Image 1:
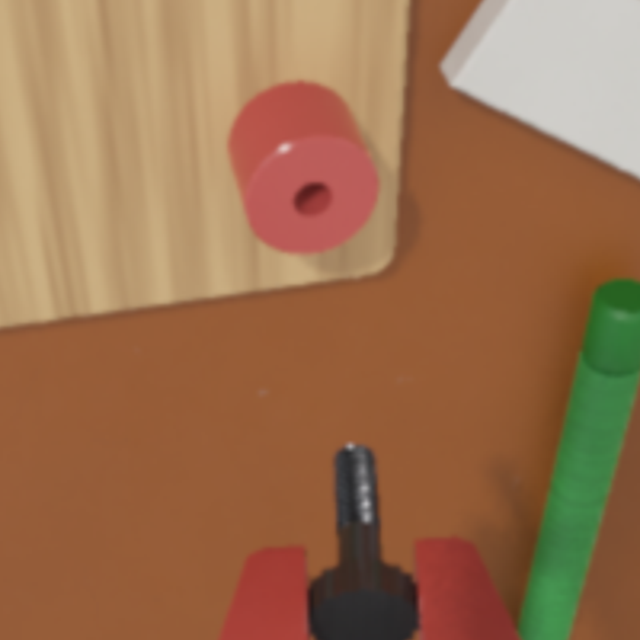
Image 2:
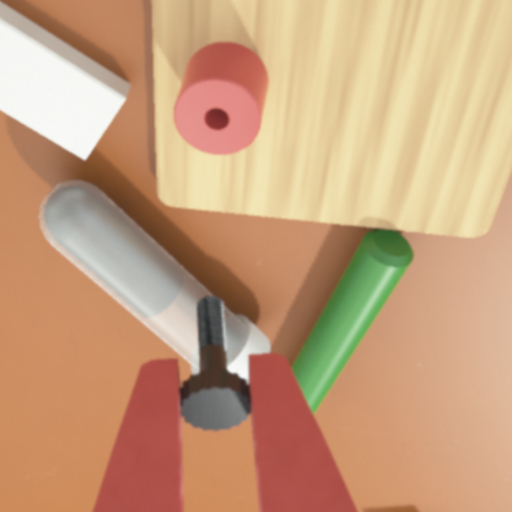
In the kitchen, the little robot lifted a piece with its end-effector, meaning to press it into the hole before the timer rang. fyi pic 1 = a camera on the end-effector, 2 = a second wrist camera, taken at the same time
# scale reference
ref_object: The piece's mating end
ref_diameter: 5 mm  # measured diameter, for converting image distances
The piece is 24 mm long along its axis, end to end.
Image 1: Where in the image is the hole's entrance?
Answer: [312, 199]
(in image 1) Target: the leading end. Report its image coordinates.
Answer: [354, 457]
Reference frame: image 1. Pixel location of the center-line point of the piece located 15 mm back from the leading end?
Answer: [360, 557]
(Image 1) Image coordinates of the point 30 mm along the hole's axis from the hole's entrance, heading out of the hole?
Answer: [361, 333]
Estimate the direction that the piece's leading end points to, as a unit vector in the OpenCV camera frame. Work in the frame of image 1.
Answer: [0.01, -0.78, 0.63]
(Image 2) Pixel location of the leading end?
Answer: [209, 304]
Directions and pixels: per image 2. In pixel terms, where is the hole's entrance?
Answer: [216, 119]
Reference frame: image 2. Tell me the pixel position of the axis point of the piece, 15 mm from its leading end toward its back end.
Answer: [213, 367]
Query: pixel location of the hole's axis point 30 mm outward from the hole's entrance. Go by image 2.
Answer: [195, 206]
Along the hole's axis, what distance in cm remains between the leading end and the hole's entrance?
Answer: 5.4 cm
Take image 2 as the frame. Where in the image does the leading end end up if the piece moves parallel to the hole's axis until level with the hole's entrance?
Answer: [246, 130]
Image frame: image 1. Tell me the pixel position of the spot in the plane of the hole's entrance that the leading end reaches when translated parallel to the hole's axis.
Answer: [267, 191]
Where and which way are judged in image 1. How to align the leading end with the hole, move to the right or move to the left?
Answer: Right
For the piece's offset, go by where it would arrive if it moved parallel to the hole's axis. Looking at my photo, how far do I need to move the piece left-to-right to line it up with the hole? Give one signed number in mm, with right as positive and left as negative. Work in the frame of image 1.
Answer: +6 mm
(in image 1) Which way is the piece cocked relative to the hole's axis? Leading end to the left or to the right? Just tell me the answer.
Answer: Right
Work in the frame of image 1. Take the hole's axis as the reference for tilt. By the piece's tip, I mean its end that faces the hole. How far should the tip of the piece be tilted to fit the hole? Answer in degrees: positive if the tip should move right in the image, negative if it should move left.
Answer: -11°
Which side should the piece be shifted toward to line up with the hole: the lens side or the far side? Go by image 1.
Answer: the far side
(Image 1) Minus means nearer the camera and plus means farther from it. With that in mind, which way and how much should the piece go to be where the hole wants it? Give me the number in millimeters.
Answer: +4 mm
